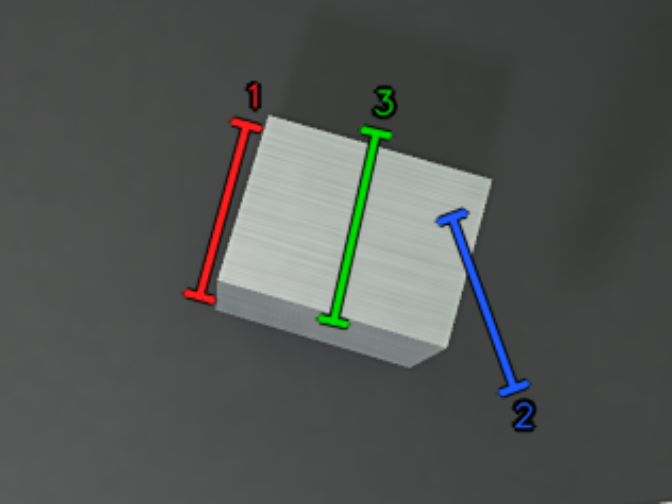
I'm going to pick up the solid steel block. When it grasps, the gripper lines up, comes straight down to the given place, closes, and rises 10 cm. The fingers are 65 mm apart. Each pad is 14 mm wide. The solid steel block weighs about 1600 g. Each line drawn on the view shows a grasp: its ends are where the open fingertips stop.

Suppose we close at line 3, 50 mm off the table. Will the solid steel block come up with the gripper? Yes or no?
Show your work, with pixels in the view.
Open fingertips: (333, 321) and (376, 132)
Way in: clear.
Between the pads: nothing. They close 4 mm short of it.
Answer: No
